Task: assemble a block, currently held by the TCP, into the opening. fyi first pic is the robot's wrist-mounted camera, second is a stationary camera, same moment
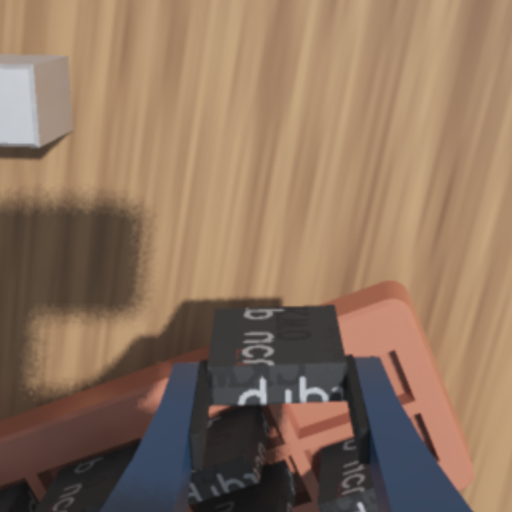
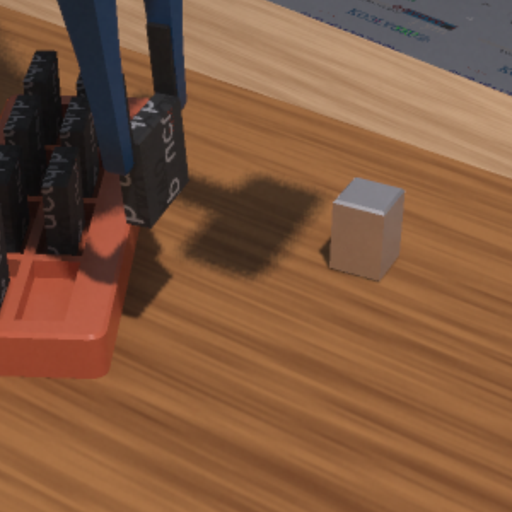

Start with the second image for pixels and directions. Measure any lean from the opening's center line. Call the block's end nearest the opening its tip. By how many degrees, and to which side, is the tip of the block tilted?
4° to the right
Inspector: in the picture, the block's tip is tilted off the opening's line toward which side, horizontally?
Right
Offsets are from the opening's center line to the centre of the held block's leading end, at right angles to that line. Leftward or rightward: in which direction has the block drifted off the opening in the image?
Rightward
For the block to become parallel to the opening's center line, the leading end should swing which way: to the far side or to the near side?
near side
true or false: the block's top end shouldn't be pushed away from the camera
false
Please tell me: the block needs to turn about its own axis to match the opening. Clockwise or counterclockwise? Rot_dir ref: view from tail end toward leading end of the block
counterclockwise
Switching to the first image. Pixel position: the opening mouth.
(345, 395)
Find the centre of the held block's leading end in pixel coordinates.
(275, 322)
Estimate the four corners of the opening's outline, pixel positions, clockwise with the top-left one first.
(275, 390), (395, 349), (415, 400), (298, 439)
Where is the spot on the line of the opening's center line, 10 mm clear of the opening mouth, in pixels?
(344, 415)
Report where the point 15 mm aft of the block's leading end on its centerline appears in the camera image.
(276, 355)
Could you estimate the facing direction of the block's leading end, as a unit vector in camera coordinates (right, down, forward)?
[-0.01, -0.37, 0.93]
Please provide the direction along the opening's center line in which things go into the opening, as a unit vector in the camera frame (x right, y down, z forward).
[0.09, -0.34, 0.93]
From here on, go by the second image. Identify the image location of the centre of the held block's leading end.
(158, 204)
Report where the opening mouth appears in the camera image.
(48, 290)
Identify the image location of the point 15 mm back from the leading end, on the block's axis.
(152, 156)
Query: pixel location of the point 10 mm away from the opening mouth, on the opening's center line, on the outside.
(45, 260)
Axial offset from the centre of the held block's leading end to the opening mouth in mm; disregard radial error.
27.9 mm
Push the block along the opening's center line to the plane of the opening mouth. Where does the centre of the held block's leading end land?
(162, 290)
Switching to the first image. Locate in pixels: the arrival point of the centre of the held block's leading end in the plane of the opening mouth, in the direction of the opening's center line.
(286, 277)
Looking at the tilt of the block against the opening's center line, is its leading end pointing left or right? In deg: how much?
6° left
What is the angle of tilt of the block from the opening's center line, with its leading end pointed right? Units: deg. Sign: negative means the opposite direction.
-6
